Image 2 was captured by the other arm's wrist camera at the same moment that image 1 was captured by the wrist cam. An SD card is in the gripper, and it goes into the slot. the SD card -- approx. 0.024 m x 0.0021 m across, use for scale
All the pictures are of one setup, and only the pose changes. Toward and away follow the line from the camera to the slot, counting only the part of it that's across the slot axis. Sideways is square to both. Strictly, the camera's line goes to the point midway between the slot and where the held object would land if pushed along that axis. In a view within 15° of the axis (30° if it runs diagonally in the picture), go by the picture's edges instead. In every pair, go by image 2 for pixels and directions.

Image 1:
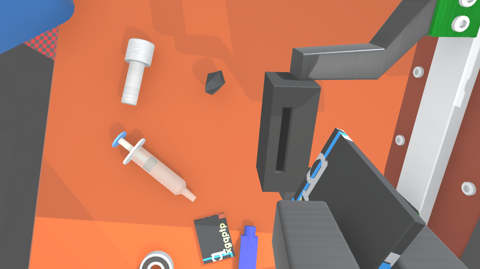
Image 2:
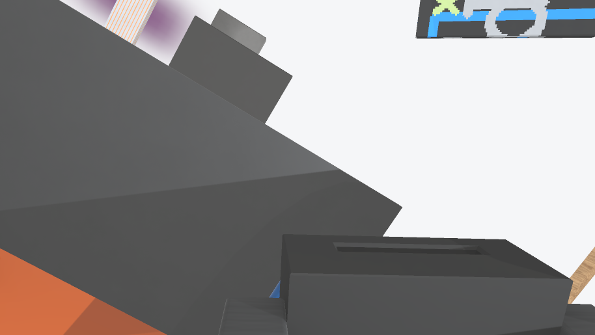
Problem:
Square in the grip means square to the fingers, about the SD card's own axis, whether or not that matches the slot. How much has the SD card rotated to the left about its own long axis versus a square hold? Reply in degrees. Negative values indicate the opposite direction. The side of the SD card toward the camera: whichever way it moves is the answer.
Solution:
21
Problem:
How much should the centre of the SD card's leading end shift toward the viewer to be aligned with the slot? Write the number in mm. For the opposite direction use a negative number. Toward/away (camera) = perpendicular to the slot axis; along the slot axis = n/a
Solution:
5.2

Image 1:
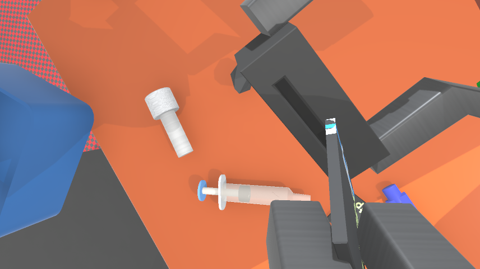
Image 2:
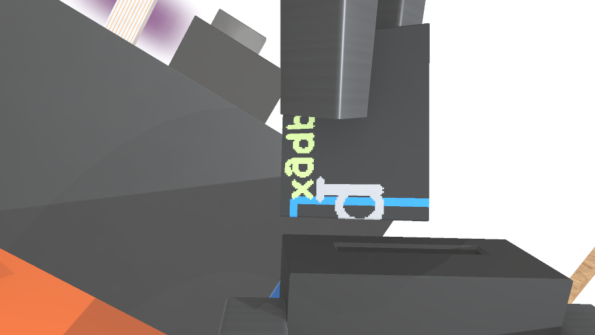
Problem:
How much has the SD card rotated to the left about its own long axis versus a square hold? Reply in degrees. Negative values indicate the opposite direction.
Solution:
-24
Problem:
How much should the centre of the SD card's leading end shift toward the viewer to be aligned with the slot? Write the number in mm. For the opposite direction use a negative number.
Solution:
-3.6

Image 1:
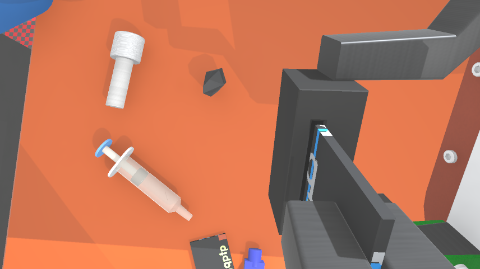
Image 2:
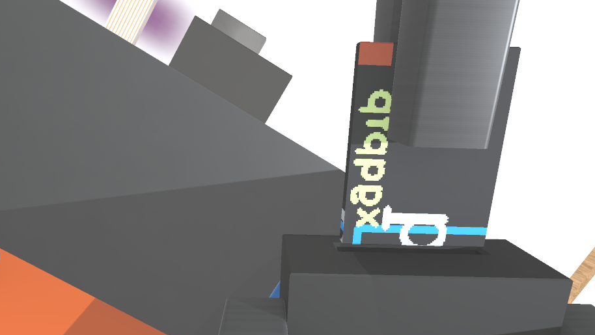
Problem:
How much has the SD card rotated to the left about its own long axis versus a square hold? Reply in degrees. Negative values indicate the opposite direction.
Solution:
0
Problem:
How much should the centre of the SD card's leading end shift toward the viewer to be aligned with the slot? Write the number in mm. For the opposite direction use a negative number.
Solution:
0.0
